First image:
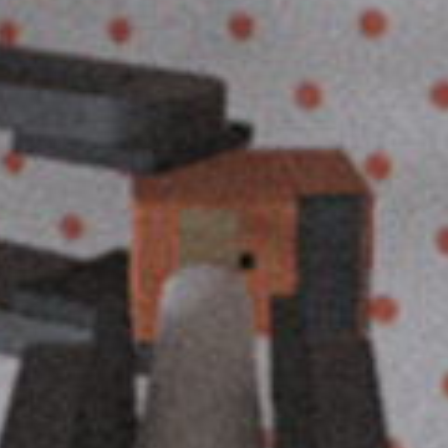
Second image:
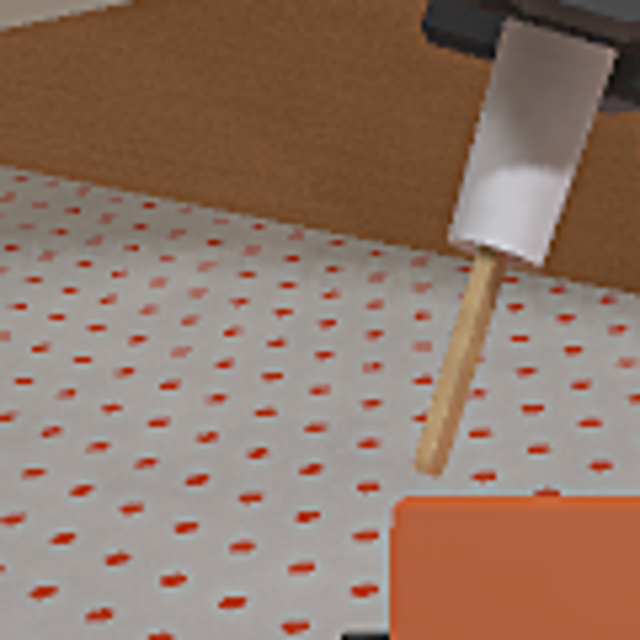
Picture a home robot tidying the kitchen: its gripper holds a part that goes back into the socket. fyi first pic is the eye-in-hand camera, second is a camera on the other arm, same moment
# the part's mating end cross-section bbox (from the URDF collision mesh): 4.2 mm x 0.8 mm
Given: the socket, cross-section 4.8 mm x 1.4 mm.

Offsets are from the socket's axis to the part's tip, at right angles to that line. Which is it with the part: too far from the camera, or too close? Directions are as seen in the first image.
Too close to the camera, 4 mm.
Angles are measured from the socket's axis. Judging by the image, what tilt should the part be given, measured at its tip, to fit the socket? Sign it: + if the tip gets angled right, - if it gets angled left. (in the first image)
-7.5°
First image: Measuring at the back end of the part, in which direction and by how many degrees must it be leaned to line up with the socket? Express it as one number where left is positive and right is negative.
-7.5°
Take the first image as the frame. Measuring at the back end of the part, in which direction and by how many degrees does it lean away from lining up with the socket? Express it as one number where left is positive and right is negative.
+7.5°
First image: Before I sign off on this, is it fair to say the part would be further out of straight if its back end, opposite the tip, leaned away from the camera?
Yes
